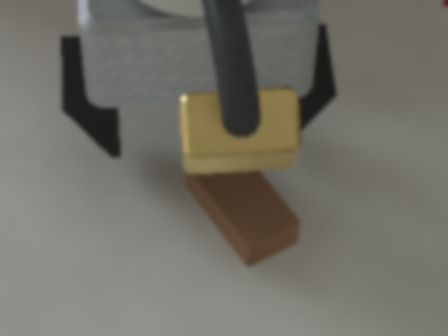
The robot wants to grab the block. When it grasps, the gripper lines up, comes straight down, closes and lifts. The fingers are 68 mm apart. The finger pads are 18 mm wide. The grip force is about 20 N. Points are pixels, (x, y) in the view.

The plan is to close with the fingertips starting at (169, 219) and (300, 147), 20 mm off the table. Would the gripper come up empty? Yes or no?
Yes
